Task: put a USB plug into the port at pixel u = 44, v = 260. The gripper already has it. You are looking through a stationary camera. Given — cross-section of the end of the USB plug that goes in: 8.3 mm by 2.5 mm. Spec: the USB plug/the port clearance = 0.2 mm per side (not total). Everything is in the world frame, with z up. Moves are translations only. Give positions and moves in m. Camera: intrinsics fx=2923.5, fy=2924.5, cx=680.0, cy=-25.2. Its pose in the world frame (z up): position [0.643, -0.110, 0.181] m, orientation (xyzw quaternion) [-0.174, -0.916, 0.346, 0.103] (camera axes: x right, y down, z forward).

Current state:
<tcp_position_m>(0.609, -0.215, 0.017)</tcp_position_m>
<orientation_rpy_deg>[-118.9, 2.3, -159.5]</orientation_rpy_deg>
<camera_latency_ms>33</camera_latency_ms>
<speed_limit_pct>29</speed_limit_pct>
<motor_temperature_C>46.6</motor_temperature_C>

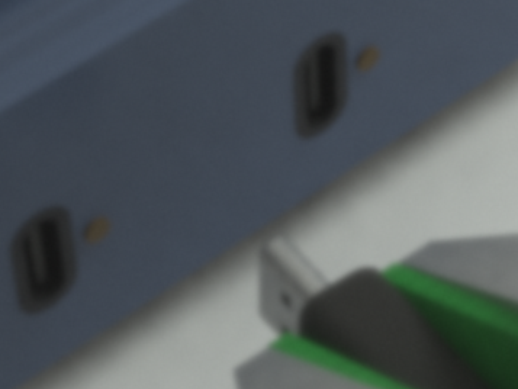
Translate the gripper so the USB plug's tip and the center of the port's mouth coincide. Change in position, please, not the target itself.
(0.014, -0.007, -0.001)
